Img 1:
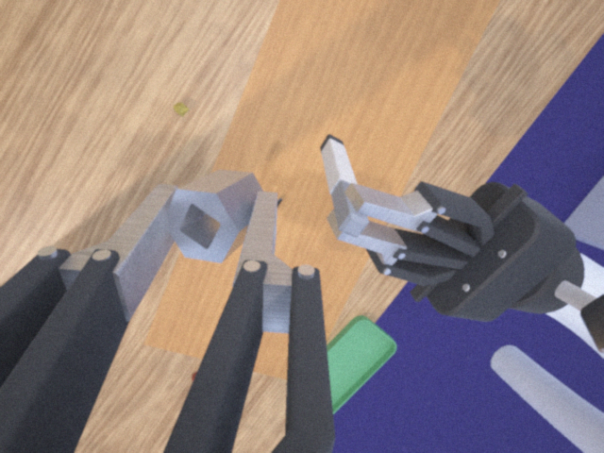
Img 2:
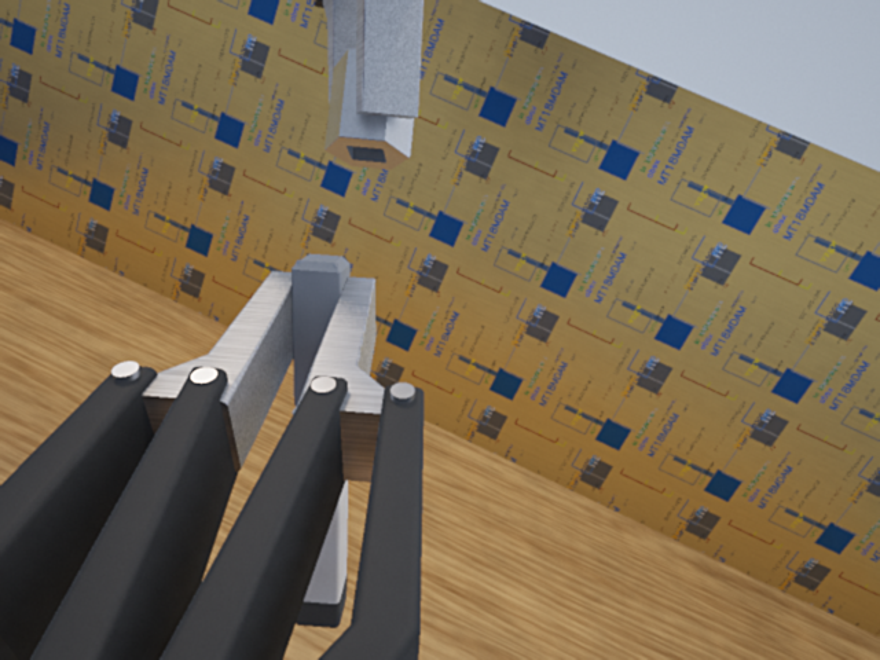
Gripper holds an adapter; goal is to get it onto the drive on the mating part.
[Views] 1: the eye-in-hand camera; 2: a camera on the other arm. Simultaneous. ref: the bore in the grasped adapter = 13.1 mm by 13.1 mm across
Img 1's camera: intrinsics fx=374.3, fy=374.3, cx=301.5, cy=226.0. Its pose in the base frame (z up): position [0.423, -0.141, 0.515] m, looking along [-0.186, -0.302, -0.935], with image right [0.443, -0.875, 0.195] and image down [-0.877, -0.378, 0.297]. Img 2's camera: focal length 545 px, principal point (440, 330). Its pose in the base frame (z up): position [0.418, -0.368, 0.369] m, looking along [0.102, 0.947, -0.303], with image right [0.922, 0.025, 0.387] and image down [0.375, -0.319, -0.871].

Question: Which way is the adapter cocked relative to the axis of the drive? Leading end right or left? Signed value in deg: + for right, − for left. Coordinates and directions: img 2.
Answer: -5
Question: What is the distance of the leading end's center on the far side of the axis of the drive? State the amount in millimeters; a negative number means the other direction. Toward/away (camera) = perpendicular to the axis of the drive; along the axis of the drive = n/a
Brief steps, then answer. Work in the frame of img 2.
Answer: Img 2: leading end at (367, 154), drive at (321, 258)
Img 1: leading end at (238, 201), drive at (354, 227)
Let g be the gap along the axis, d the offset away from img 2's camera, and s the offset to the right in img 2
s ≈ 13.1 mm
In img 2 it looks 37.5 mm out along the axis: 0.98 g + 0.2 d - 0.01 s = 37.5
In img 1 it looks -45.0 mm across the axis (right is positive): -0.81 d + 0.58 s = -45.0
Solving: g = 25.1 mm, d = 64.9 mm
Final answer: 64.9
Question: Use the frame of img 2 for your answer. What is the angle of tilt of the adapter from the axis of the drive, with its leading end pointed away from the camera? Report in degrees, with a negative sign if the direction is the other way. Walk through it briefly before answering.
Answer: If it were straight, the adapter would be seen about 89° from end-on
It's seen about 111° from end-on
Its back end leans 111 - 89 = 22° farther from the camera, so its leading end points closer to the camera
Final answer: -22
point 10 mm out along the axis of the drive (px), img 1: (357, 238)
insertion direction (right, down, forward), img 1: [-0.04, -0.56, 0.82]
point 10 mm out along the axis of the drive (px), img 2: (321, 219)
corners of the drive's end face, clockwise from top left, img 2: (296, 260), (307, 253), (345, 255), (337, 263)
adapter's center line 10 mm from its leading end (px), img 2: (369, 127)
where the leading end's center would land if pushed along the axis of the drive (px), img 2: (365, 224)
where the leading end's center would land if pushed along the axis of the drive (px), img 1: (243, 175)
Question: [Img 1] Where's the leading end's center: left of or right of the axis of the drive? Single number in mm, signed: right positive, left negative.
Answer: -54.8
